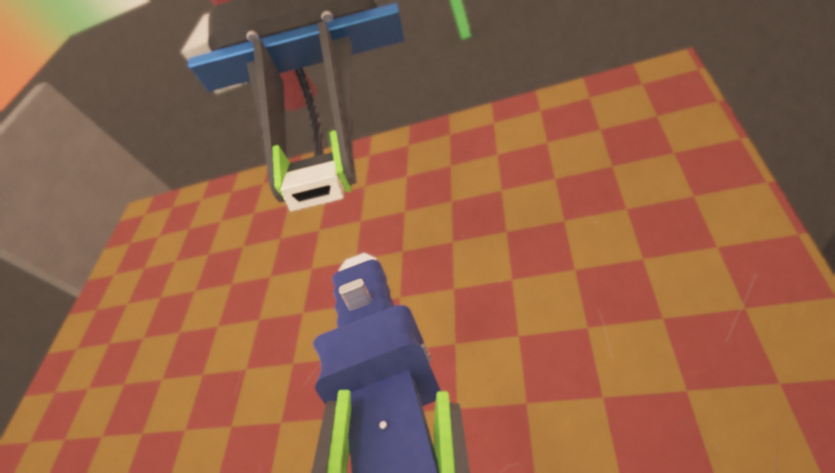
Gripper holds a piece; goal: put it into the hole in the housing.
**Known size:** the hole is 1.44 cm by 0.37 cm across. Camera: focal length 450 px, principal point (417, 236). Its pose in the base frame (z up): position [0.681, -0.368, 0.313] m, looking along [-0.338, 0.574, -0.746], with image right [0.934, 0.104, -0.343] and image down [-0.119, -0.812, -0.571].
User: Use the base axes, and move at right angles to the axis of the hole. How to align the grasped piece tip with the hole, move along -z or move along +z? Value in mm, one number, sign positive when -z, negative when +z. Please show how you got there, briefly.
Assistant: Move right ≈ -17.2 mm, along [0.84, 0.13, -0.53]
Move to the far side ≈ -10.8 mm, along [-0.44, -0.40, -0.80]
z: -17.2 × -0.53 + -10.8 × -0.8 = 17.8 mm
Answer: -17.8
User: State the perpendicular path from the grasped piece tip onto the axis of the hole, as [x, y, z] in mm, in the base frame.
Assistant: [-9.7, 2.1, 17.8]
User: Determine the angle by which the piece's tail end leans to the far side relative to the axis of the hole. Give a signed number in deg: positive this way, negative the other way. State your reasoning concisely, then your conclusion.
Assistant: If it were straight, the piece would be seen about 36° from end-on
It's seen about 34° from end-on
Its tail end leans 36 - 34 = 2° to the near side, so its tip points to the far side
Answer: -2
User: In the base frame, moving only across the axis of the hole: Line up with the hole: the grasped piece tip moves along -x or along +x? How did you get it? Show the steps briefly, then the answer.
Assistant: Move right ≈ -17.2 mm, along [0.84, 0.13, -0.53]
Move to the far side ≈ -10.8 mm, along [-0.44, -0.40, -0.80]
x: -17.2 × 0.84 + -10.8 × -0.44 = -9.7 mm
Answer: -x
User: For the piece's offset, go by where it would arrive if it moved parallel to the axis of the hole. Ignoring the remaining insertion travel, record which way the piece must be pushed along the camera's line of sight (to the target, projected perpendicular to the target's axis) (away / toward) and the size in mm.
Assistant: Toward, 10.8 mm
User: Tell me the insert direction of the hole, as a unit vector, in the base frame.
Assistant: [-0.31, 0.91, -0.28]
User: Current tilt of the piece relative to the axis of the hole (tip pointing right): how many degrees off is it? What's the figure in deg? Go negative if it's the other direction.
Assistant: -6
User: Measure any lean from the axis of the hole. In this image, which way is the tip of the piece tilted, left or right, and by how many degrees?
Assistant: Left, 6 degrees
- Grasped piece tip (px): (355, 258)
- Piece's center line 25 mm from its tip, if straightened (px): (355, 307)
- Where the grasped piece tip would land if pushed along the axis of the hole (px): (356, 223)
